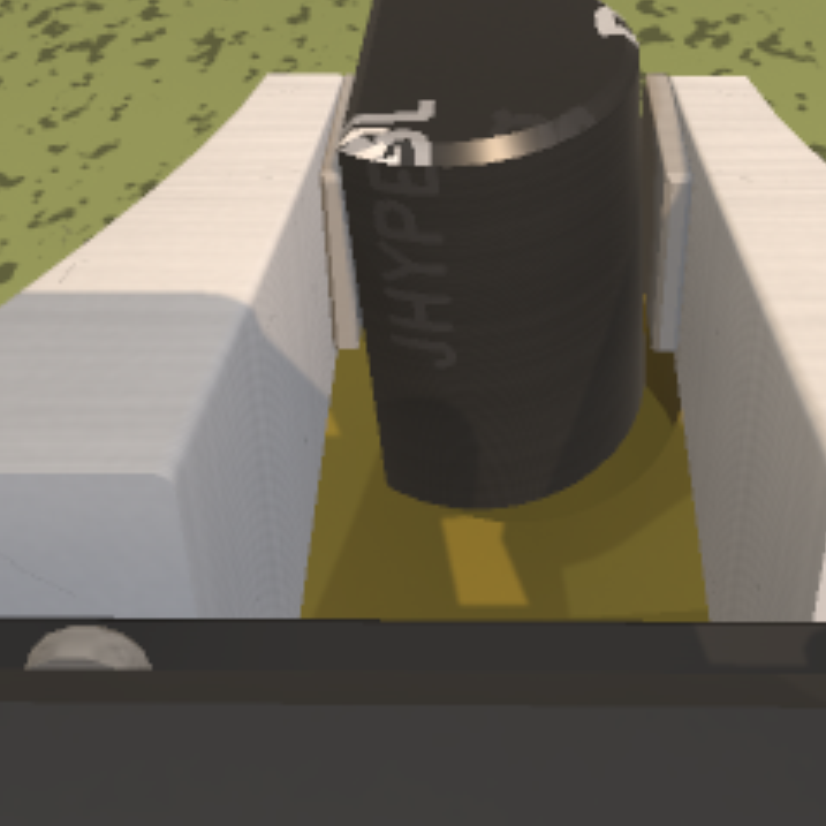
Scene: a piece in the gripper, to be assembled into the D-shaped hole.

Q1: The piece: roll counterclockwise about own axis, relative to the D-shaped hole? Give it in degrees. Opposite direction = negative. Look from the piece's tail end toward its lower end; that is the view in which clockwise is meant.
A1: -1.2
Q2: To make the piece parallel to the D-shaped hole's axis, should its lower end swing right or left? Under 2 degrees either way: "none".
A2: none
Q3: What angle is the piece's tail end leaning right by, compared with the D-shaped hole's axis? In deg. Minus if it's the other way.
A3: 0.4
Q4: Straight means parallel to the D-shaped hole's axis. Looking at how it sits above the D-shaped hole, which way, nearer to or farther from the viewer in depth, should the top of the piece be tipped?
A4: Toward the viewer
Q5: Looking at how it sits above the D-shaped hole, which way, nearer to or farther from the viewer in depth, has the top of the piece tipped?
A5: Away from the viewer
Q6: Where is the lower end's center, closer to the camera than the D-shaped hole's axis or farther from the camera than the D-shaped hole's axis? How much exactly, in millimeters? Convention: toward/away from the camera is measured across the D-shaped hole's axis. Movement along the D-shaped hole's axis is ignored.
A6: closer, 9 mm
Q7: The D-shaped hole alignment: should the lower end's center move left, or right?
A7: right
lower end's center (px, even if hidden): [488, 379]
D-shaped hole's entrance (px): [522, 374]
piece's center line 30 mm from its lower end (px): [465, 120]
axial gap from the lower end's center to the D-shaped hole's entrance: 10 mm
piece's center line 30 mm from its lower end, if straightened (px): [463, 129]
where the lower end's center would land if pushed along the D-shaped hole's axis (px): [495, 449]
